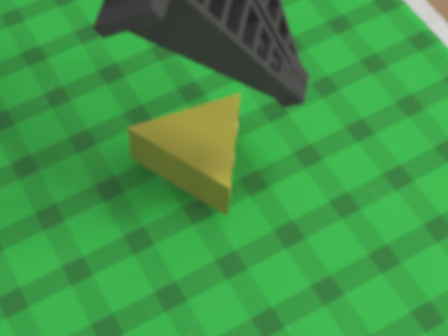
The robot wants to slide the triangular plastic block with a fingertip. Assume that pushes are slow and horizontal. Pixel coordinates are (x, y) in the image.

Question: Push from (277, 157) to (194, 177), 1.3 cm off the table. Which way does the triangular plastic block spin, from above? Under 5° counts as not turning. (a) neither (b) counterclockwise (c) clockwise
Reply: c

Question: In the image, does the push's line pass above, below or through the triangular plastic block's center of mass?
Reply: Below it

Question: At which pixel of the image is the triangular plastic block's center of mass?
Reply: (198, 150)

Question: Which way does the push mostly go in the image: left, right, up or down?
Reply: left
